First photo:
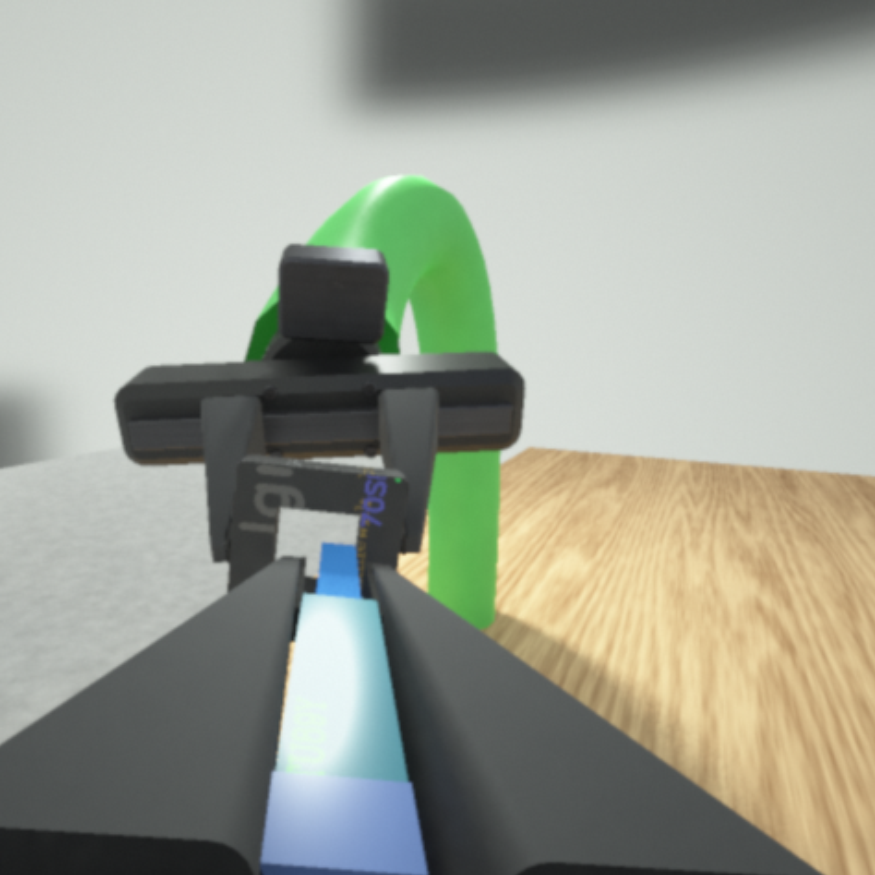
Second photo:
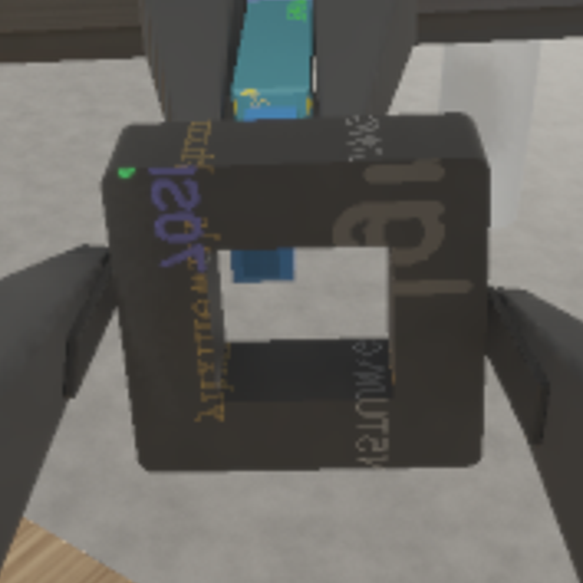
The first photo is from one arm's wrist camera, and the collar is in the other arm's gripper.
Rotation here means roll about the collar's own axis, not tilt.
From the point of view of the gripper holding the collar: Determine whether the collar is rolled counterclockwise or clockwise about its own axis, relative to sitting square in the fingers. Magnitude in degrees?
9° counterclockwise

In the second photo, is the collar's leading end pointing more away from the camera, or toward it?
away

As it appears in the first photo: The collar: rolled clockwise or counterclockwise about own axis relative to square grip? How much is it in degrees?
9° clockwise

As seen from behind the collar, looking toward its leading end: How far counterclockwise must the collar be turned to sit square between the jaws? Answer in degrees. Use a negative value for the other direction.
-9

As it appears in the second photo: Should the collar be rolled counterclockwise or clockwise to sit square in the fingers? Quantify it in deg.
9° clockwise
